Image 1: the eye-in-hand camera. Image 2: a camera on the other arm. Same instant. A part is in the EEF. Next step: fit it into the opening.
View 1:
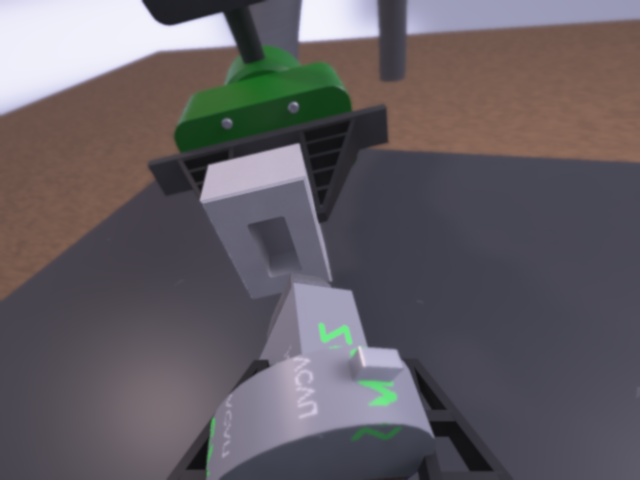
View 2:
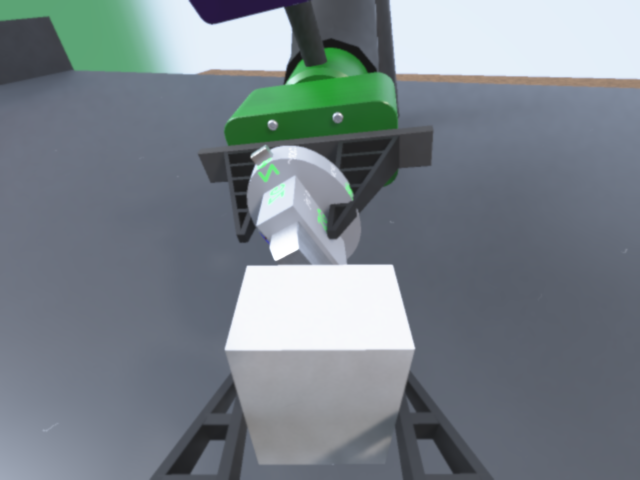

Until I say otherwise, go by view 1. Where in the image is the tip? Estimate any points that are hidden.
[295, 298]
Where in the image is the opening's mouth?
[276, 249]
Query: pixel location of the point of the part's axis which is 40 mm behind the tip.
[312, 444]
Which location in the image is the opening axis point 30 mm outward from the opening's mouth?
[279, 318]
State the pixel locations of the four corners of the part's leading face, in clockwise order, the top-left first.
[290, 272], [321, 277], [299, 321], [271, 318]
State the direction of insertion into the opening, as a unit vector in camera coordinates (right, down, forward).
[-0.13, -0.65, 0.75]
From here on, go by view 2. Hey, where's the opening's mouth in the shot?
[319, 334]
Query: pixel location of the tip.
[304, 274]
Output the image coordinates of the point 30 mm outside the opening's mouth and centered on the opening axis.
[319, 263]
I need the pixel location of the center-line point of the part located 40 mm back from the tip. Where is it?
[306, 212]
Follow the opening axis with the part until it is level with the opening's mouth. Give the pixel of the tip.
[301, 334]
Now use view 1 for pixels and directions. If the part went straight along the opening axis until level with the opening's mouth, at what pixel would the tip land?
[290, 245]
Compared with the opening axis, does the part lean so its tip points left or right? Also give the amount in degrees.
left, 1 degree
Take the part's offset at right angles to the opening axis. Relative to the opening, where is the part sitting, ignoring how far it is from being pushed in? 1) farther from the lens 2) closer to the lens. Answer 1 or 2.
2
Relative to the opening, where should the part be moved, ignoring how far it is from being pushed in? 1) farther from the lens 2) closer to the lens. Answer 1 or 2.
1
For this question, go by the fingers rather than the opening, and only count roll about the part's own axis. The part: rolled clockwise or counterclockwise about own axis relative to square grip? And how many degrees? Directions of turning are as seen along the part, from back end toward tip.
clockwise, 23 degrees
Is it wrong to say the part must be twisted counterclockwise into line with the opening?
No
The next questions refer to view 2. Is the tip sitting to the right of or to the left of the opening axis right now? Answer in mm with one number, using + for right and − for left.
-5.1
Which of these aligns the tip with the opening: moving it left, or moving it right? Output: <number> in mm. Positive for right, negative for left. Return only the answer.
5.1
